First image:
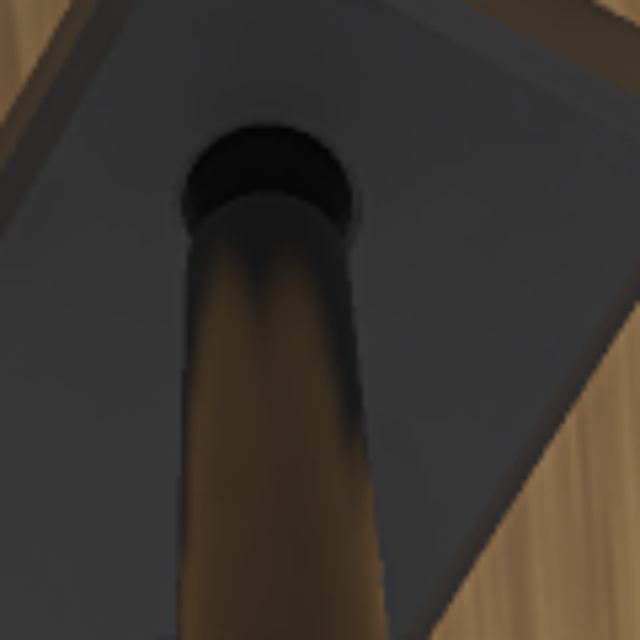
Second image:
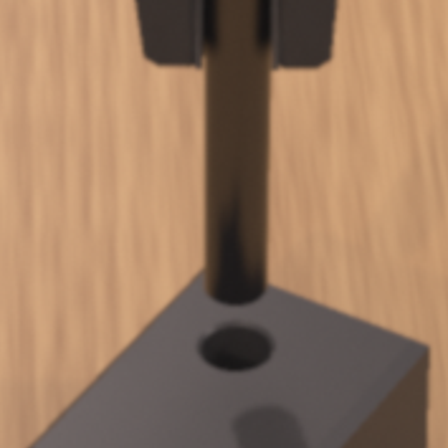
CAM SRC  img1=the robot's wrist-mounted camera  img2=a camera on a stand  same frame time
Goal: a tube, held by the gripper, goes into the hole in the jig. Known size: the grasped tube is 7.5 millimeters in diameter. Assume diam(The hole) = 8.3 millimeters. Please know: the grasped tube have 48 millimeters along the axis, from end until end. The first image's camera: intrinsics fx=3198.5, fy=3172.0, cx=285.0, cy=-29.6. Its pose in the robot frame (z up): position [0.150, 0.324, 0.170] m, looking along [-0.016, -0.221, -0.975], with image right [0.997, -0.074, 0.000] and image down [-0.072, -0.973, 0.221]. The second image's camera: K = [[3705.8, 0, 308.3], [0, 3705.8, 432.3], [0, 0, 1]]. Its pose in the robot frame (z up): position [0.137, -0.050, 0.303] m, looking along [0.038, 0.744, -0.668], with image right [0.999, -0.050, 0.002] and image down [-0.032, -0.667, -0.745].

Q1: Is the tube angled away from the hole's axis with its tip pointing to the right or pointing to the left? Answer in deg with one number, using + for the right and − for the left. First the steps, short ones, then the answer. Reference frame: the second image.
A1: Tip at [235, 283]
30 mm back along its center line: [237, 85]
If it were straight, that would be at [232, 72]
The difference has a component of 4.6 px to the right
At about 9.14 px/mm, that's 4.6 / 9.14 = 0.5 mm
Its tail end leans asin(0.5 / 30) = 1° that way, so its tip points to the left
So: -1

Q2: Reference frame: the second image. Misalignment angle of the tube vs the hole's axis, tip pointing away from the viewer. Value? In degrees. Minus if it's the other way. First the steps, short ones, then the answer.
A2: If it were straight, the tube would be seen about 50° from end-on
It's seen about 46° from end-on
Its tail end leans 50 - 46 = 4° toward the viewer, so its tip points away from the viewer
So: 4
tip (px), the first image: [267, 268]
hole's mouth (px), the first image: [267, 208]
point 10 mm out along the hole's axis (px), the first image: [265, 272]
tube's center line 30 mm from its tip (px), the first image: [279, 577]
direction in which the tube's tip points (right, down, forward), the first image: [-0.02, -0.29, 0.96]
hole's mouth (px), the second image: [236, 346]
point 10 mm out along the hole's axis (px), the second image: [235, 279]
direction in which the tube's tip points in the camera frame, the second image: [-0.02, 0.69, 0.72]
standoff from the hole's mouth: 9.4 mm
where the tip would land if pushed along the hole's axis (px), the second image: [236, 346]
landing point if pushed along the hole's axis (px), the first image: [268, 208]

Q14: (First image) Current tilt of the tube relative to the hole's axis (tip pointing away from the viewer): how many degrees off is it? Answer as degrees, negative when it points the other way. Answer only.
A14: -4

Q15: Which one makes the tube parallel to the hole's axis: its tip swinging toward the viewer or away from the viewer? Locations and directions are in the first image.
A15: away

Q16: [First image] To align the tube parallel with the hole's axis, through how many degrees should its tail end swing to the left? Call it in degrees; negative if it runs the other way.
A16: 1

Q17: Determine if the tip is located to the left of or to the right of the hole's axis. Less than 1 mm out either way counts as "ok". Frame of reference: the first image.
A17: ok
